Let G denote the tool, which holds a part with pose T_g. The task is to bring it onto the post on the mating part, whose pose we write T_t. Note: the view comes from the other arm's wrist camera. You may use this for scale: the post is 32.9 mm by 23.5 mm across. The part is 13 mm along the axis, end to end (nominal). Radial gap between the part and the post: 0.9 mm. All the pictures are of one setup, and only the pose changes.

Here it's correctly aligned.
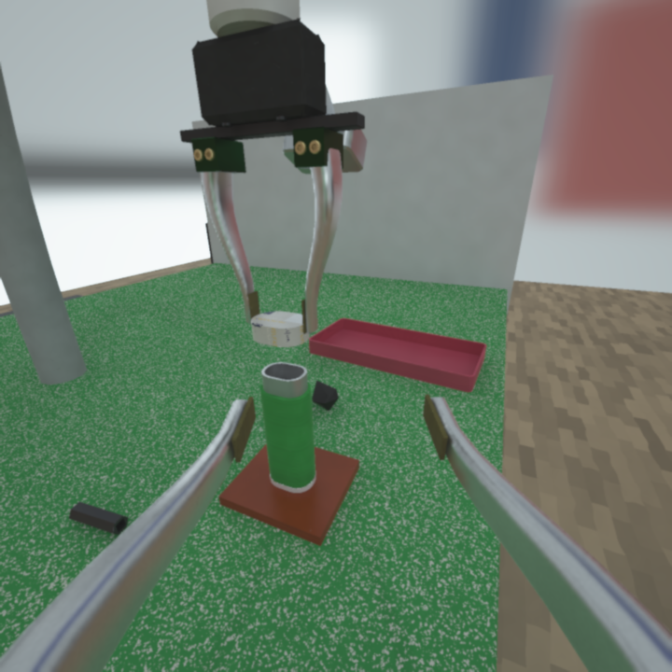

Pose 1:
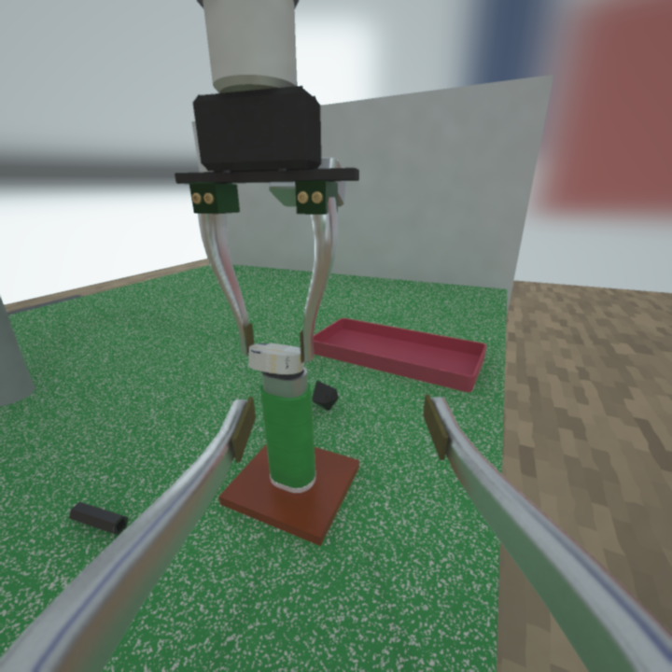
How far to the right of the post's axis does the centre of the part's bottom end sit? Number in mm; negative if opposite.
-5.4
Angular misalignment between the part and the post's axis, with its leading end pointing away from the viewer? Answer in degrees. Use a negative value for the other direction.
-11
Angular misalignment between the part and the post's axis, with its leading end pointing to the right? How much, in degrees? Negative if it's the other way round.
-8
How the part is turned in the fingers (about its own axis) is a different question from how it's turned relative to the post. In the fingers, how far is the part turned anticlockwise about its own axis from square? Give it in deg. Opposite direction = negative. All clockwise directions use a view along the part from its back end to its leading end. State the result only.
0
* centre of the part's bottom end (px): (276, 366)

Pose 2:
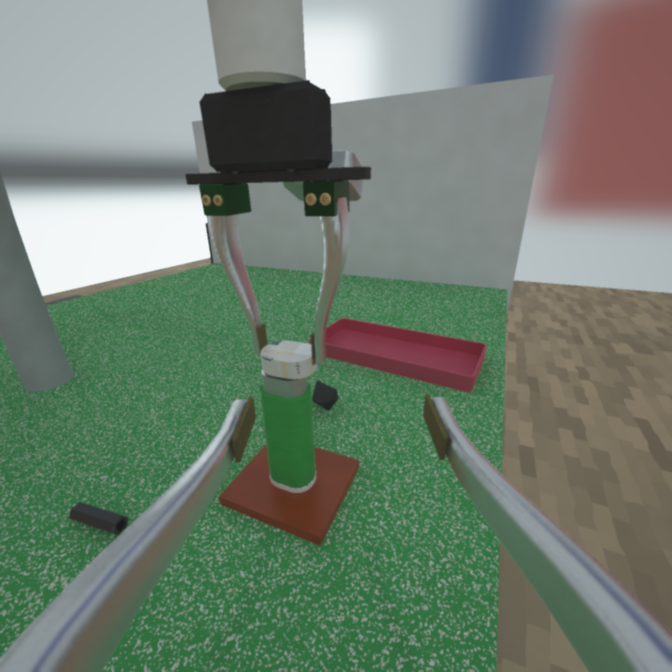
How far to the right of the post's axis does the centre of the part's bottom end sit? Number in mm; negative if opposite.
4.3
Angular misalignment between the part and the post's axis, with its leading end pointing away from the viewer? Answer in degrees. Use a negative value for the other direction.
2
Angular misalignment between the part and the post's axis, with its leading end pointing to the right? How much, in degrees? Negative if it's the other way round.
1
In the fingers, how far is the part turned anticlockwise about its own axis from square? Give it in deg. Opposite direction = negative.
0
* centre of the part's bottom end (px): (290, 367)

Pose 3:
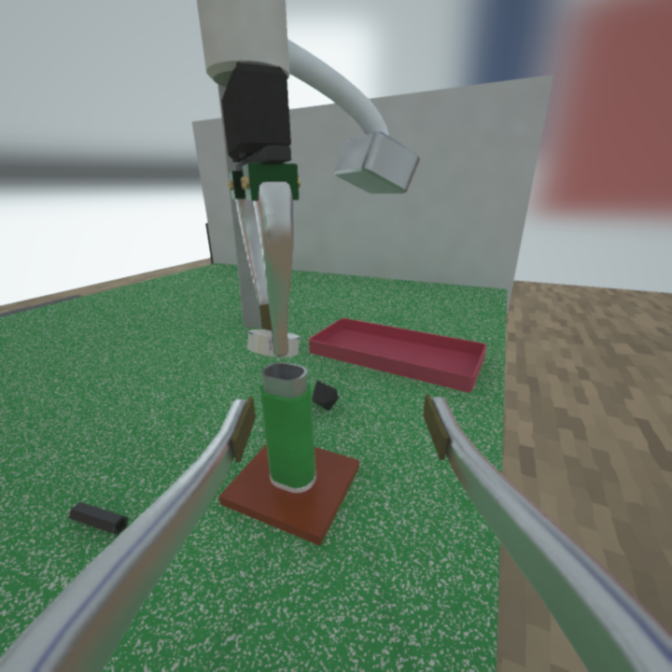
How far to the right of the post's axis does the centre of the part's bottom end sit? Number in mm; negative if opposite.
-7.0
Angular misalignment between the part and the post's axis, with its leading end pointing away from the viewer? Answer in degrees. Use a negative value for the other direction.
-14
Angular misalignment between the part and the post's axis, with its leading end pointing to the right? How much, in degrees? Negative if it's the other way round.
-10
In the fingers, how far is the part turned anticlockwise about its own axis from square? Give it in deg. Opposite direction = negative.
24
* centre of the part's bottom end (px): (272, 351)

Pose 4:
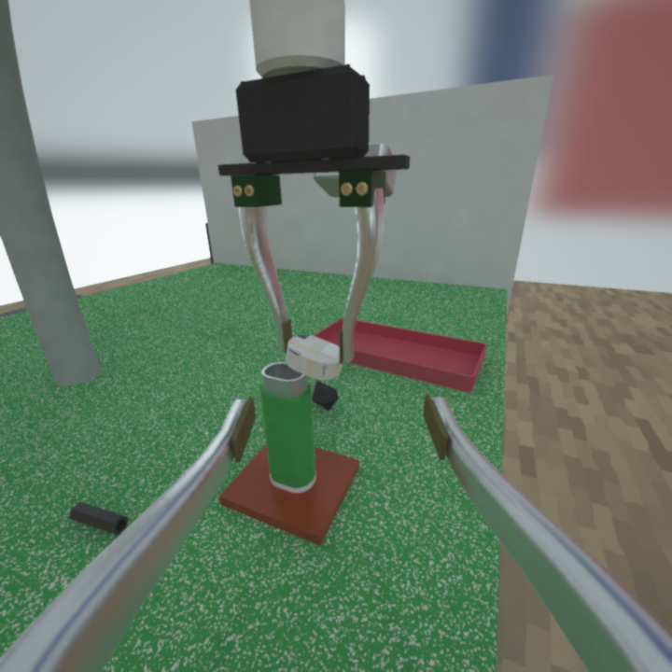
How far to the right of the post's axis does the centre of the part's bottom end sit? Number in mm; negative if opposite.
20.2
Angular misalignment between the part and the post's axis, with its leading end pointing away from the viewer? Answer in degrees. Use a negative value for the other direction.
6
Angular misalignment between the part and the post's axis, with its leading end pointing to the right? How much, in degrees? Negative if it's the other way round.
-12
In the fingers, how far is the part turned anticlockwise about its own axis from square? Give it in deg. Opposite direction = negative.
0
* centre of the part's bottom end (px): (312, 364)

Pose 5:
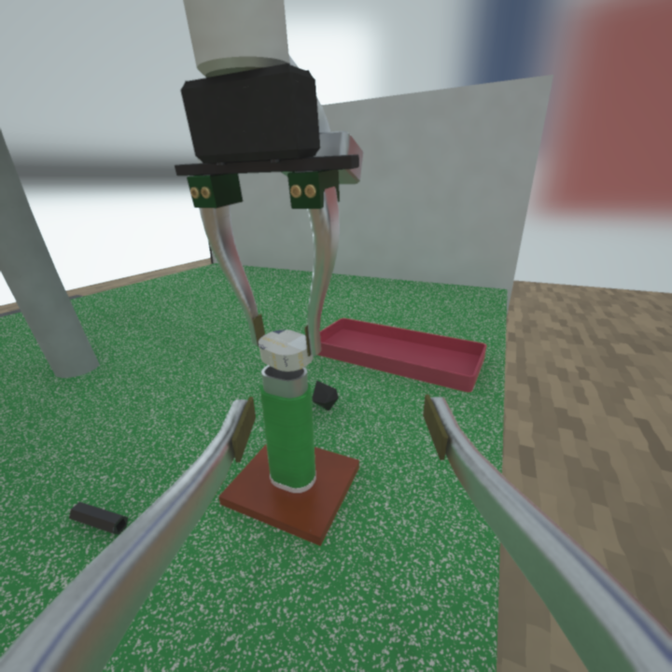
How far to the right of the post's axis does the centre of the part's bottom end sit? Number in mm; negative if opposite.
2.7
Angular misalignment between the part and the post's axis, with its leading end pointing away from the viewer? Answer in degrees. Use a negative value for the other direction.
5
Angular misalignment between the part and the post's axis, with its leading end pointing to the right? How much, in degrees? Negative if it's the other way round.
3
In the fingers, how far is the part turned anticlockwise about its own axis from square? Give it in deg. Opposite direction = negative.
-15
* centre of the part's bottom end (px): (287, 357)

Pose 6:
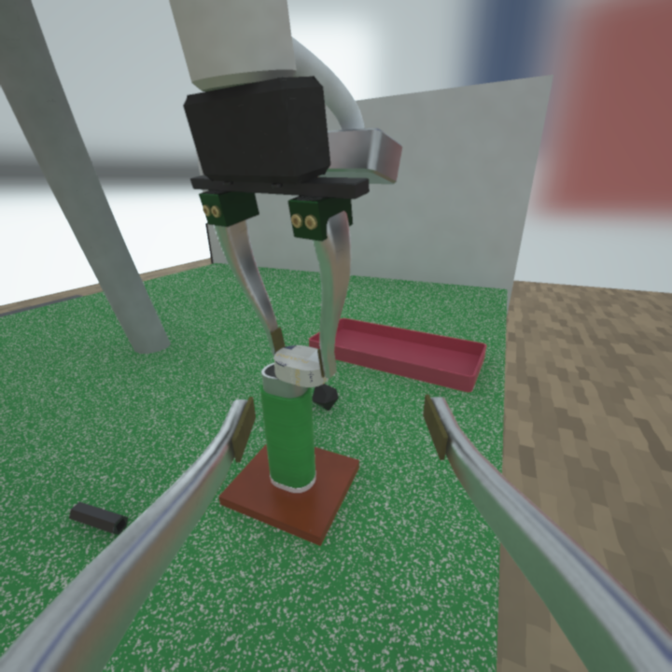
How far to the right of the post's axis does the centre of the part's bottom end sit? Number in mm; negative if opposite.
12.9
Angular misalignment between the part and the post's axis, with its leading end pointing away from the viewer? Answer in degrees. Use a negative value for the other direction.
4
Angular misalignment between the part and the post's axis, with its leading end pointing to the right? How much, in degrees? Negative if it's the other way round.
-2
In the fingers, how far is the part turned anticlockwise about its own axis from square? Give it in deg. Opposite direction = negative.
12
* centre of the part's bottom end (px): (302, 373)

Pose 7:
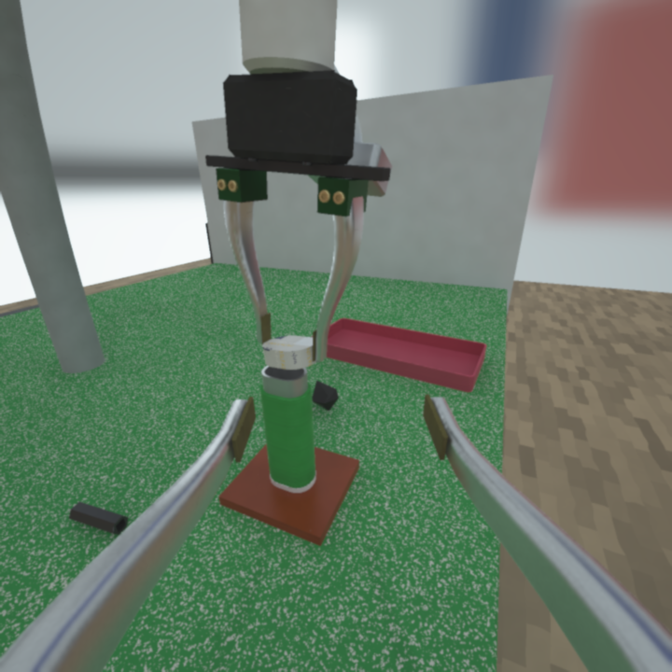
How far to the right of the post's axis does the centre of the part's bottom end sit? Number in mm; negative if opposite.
5.9
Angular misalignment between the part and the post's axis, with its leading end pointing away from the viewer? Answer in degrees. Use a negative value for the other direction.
-6
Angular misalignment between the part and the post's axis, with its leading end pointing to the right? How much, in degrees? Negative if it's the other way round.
4
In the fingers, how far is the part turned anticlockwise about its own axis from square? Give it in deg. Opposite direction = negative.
-4
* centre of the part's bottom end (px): (291, 360)
